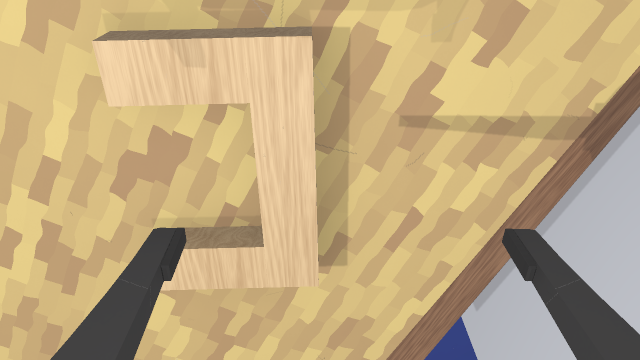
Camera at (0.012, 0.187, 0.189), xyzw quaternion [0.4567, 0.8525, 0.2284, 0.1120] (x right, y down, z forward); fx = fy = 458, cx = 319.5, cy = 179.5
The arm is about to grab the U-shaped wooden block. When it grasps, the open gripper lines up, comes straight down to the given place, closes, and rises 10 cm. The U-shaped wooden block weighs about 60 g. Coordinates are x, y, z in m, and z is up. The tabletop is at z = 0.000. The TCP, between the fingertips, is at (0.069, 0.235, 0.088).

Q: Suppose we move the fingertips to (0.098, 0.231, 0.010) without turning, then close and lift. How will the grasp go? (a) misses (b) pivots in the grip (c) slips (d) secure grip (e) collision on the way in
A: d
